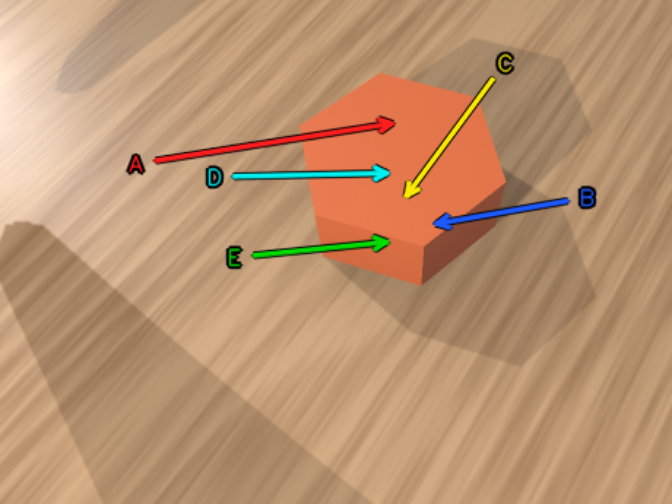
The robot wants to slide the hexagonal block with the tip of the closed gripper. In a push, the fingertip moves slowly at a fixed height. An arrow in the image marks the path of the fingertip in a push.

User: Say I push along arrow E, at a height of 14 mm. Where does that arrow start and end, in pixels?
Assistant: From (254, 255) to (386, 242)

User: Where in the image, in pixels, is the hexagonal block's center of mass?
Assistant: (400, 177)

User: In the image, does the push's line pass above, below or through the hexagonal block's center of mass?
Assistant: Below it

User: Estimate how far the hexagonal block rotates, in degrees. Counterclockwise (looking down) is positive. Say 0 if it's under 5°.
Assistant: 28
